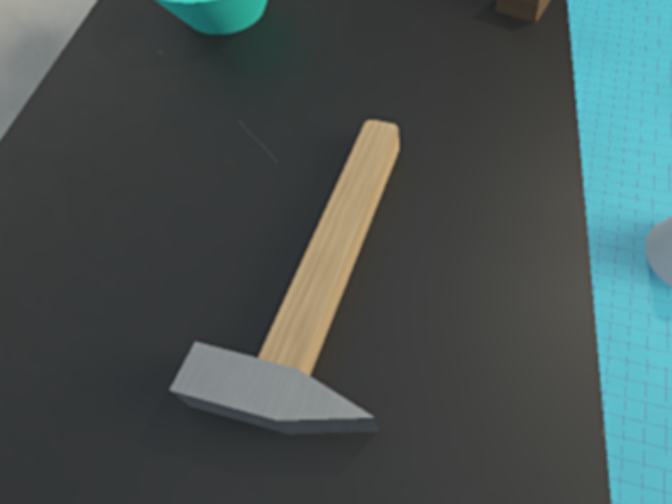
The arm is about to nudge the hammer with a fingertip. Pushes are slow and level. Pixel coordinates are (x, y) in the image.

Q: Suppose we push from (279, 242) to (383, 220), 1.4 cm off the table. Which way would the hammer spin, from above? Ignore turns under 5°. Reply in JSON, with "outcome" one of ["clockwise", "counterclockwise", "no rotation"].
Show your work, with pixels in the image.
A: In the image, it goes mostly right.
The center of mass is at (273, 374).
The push's line passes above the center of mass.
Pushing right, above the center of mass, turns it clockwise.
Answer: {"outcome": "clockwise"}
